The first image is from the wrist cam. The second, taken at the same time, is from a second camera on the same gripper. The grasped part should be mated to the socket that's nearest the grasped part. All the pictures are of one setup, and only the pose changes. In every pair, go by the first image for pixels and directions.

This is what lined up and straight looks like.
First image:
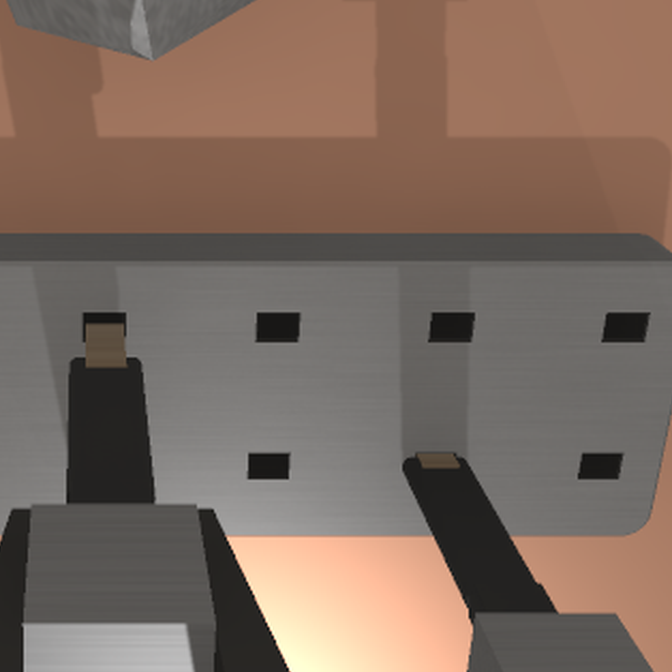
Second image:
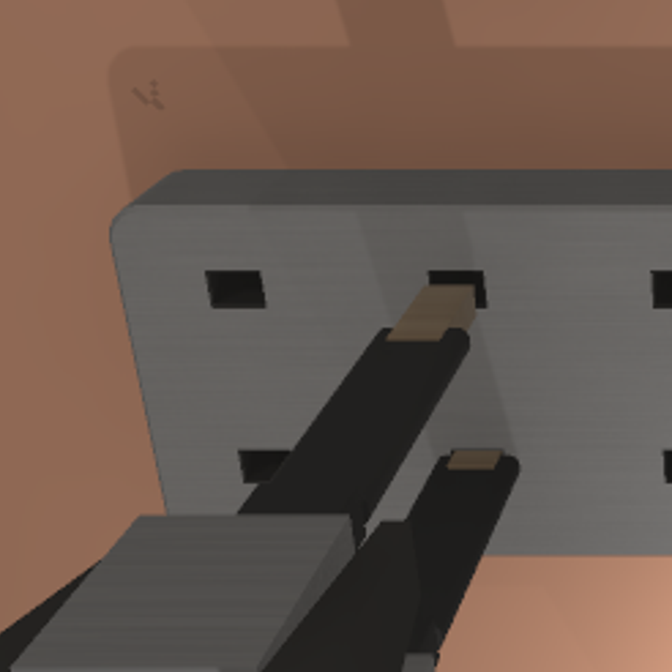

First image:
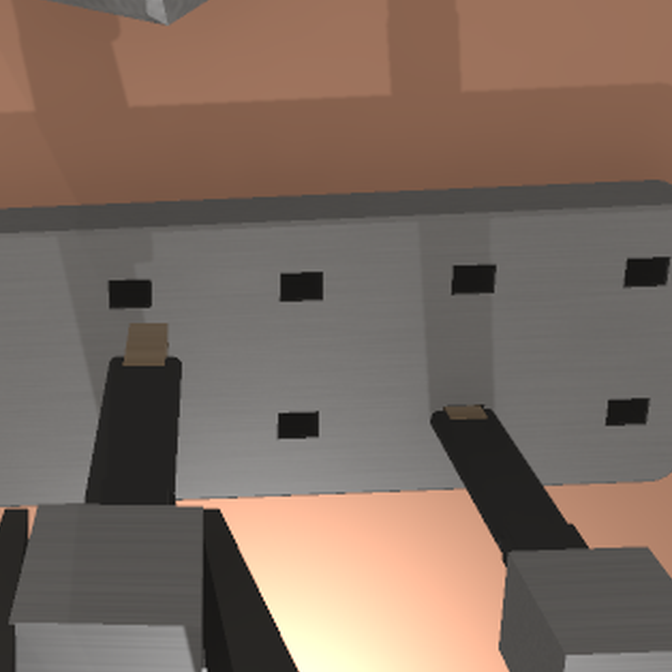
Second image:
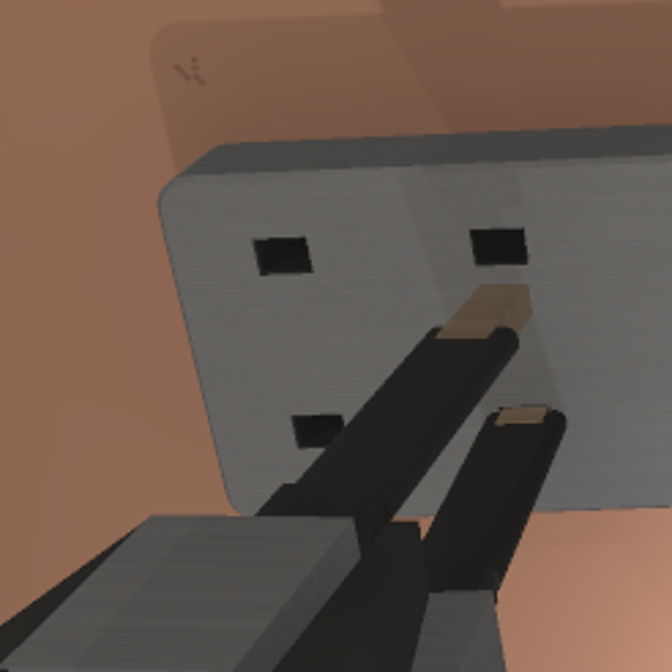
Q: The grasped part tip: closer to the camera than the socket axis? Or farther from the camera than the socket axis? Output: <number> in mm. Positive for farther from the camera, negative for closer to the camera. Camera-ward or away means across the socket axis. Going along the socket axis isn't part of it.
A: +3.2
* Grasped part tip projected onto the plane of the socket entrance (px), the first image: (146, 313)

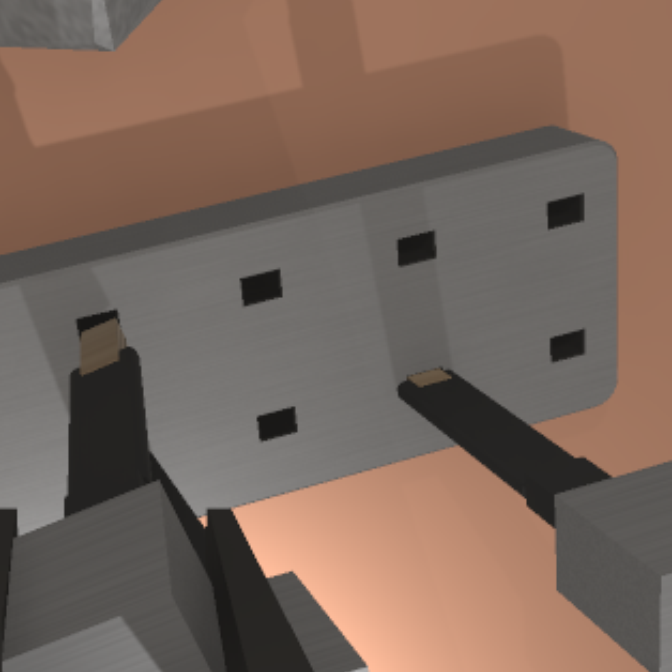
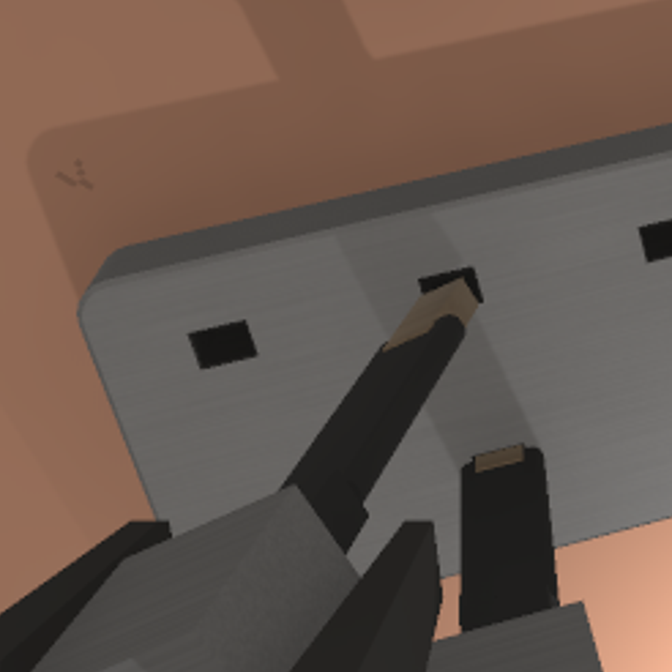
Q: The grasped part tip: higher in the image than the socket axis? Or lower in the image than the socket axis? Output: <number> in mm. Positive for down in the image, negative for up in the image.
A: +0.1
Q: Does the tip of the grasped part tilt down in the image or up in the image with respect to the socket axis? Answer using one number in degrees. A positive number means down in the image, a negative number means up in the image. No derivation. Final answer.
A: -3
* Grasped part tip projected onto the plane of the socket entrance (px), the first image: (98, 329)
